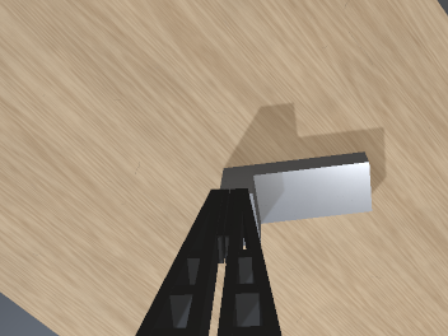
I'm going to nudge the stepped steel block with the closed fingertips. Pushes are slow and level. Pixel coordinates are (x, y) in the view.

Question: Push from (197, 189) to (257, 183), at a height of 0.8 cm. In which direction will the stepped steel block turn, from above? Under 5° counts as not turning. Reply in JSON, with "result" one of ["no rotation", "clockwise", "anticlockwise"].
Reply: {"result": "clockwise"}
